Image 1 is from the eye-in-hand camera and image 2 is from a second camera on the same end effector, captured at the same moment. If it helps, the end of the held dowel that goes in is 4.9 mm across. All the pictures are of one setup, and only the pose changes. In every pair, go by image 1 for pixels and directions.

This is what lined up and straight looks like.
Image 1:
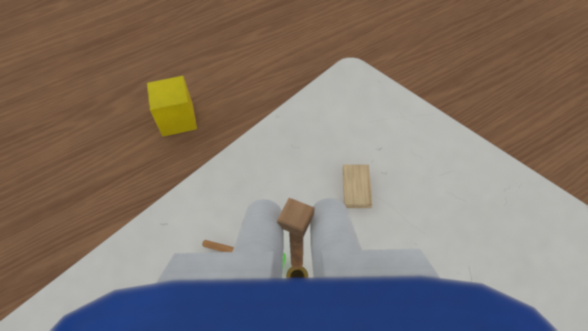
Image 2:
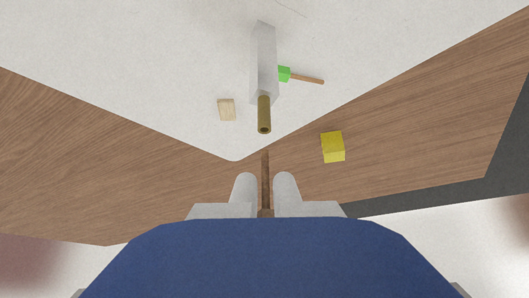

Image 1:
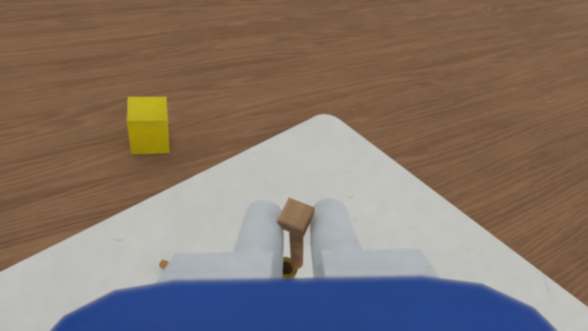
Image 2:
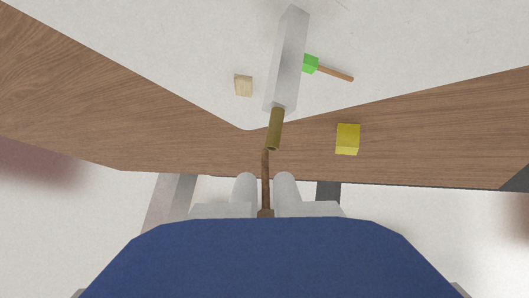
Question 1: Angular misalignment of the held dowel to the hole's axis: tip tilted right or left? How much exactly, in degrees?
Right, 7°
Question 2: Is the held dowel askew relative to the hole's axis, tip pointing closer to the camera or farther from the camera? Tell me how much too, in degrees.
Farther, 15°
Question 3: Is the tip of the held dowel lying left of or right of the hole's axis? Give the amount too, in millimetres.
Right, 4 mm
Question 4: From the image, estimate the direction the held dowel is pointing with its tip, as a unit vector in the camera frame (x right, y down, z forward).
[0.01, 0.53, 0.85]

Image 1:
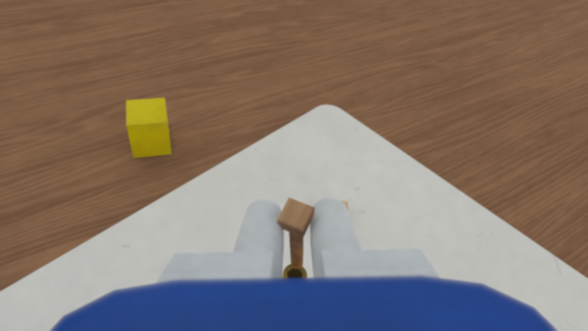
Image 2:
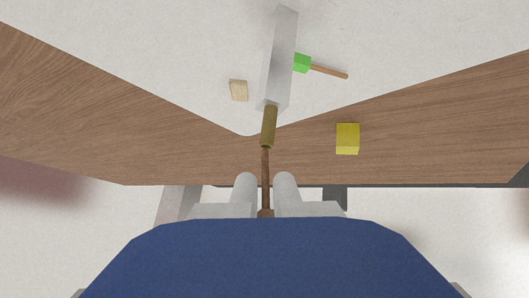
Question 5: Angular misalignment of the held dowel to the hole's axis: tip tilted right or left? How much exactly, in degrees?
Right, 5°
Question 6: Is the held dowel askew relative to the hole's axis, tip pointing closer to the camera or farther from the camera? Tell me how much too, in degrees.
Farther, 12°
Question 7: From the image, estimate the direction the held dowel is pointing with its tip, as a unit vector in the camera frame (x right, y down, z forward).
[0.01, 0.53, 0.85]

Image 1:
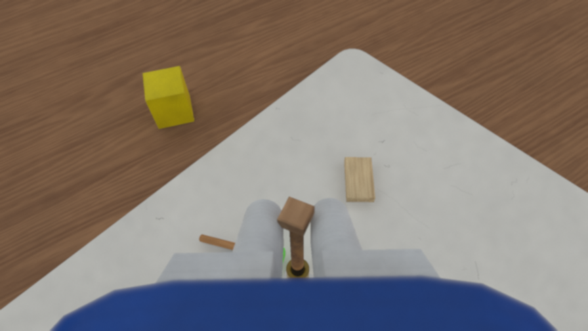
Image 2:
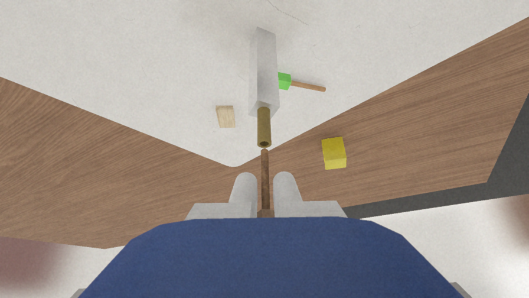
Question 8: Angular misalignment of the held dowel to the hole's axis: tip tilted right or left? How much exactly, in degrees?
0°
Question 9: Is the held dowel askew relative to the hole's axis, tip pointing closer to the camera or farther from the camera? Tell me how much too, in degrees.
Closer, 1°
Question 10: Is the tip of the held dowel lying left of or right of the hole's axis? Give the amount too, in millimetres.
0 mm
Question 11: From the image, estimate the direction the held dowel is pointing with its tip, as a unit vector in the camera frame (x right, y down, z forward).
[0.02, 0.55, 0.84]

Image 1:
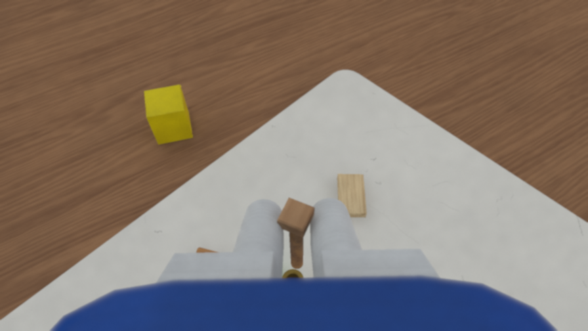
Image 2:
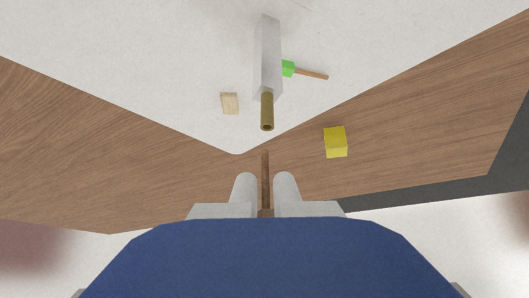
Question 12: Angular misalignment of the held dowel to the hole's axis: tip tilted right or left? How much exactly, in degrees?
Right, 1°
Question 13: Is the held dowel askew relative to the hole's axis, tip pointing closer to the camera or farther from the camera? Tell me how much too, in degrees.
Farther, 2°
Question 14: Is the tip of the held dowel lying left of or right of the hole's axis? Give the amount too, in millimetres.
Right, 2 mm
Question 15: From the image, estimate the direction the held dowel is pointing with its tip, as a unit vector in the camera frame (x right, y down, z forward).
[0.01, 0.53, 0.85]
